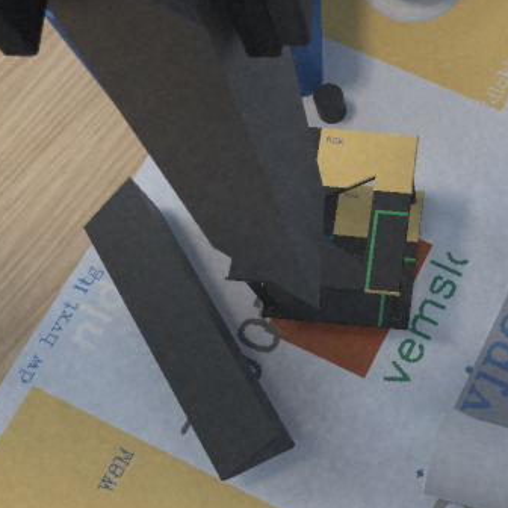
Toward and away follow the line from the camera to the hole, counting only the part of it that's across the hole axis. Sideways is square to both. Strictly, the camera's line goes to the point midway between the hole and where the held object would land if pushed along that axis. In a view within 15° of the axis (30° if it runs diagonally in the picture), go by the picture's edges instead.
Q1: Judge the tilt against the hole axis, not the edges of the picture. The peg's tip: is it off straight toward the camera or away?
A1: Away, by 2°.

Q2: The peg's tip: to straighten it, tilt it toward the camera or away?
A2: Toward, by 2°.

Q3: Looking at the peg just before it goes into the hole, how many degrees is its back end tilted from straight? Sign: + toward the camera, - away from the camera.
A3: +2°

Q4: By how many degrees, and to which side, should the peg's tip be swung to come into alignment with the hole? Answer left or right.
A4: 3 degrees, right

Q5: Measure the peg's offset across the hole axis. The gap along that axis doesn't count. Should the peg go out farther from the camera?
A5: Yes

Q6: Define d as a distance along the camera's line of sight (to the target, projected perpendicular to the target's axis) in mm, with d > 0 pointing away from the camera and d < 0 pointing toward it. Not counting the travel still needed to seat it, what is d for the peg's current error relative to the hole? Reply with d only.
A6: -38.4

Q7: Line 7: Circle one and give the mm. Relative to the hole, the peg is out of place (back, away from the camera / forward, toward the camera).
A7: Forward, toward the camera, 38.4 mm

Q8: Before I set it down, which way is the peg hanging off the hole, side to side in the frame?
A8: Left

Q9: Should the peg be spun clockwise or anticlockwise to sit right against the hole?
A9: clockwise
